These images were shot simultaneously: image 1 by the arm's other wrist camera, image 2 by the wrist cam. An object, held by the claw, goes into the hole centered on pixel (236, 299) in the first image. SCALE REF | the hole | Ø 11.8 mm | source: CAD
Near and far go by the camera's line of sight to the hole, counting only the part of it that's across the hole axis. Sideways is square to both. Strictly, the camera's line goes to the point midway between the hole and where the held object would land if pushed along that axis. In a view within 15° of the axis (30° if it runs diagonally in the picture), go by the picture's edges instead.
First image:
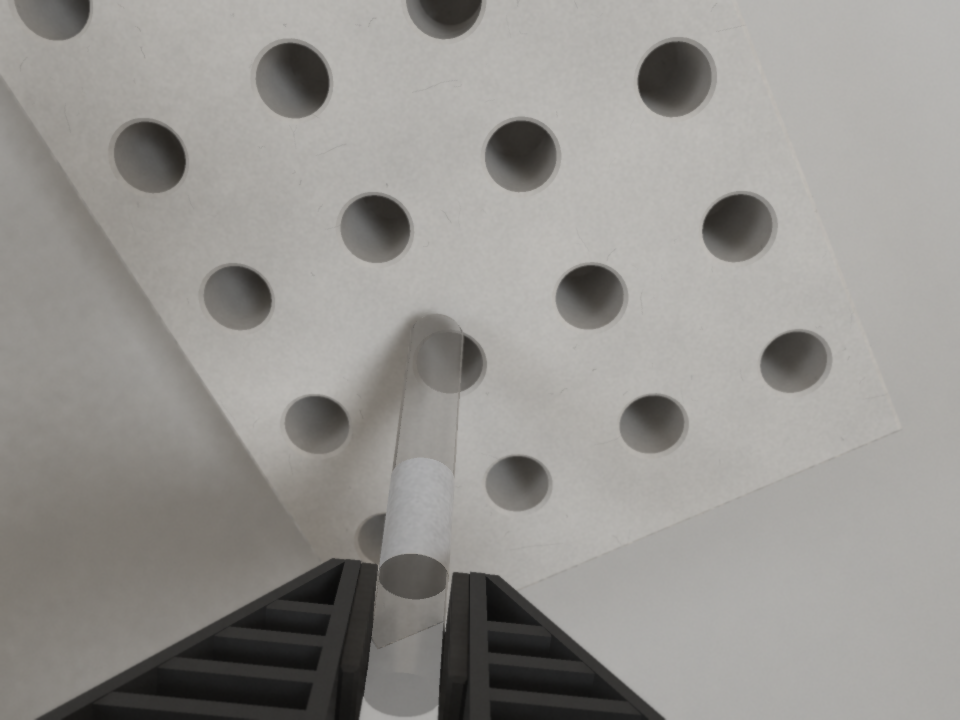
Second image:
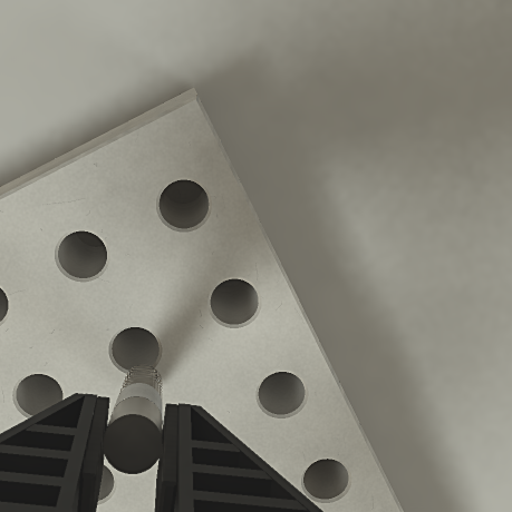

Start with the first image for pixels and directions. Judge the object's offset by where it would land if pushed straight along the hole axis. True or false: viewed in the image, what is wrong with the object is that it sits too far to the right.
True

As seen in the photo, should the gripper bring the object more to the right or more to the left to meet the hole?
It should bring it more to the left.

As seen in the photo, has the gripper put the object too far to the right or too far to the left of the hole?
It has put it too far to the right.

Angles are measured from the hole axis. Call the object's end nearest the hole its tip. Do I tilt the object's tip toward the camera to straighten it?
No.

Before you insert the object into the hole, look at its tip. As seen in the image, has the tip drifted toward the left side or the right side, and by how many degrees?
The left side, 5 degrees

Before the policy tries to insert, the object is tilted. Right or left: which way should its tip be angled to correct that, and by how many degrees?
Right, 5 degrees

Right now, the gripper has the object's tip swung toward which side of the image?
Left
